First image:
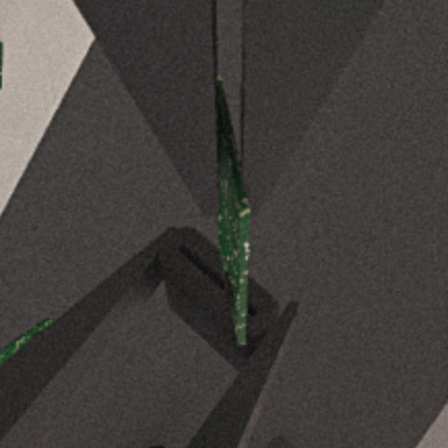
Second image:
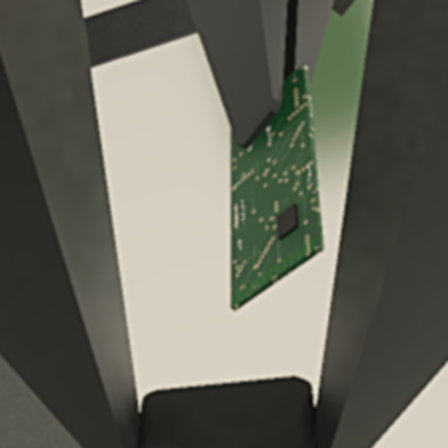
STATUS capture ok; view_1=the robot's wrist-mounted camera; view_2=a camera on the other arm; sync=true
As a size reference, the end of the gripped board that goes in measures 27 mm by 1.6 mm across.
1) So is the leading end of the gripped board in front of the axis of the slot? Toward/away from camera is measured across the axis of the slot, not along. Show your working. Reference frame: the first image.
The first image: tip at (230, 290), slot at (217, 279)
The second image: tip at (275, 281), slot at (228, 393)
Let g be the gap along the axis, d the offset away from the first image's camera, and s the offset to the right in the first image
s ≈ 3.3 mm
In the first image it looks -2.8 mm out along the axis: 0.39 g + 0.92 d - 0.02 s = -2.8
In the second image it looks 24.9 mm out along the axis: 0.81 g - 0.48 d - 0.34 s = 24.9
Solving: g = 24.3 mm, d = -13.3 mm
Answer: Yes
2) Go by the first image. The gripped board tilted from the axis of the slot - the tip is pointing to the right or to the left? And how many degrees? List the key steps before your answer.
Tip at (230, 290)
50 mm back along its center line: (230, 186)
If it were straight, that would be at (230, 186)
The difference has a component of 0.0 px to the right
At about 5.43 px/mm, that's 0.0 / 5.43 = 0.0 mm
Its rear end leans asin(0.0 / 50) = 0° that way
Answer: 0 degrees
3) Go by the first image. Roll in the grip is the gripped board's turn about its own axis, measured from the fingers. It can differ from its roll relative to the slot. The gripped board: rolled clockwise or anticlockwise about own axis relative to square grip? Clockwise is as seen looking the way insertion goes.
Anticlockwise
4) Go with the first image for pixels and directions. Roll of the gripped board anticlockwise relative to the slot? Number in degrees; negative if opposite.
-36
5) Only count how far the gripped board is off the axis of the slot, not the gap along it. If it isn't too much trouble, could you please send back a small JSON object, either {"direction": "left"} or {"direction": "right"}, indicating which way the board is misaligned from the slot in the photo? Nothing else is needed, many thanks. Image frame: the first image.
{"direction": "right"}
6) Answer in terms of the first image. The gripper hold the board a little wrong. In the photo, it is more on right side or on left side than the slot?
Right side
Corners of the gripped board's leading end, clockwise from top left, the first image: (217, 239), (224, 238), (245, 344), (238, 345)
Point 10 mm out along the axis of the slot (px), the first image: (216, 263)
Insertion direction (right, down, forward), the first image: [0.00, 0.49, 0.87]
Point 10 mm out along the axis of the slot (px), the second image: (228, 357)
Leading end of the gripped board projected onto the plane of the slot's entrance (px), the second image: (279, 368)
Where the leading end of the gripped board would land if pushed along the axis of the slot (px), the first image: (231, 326)
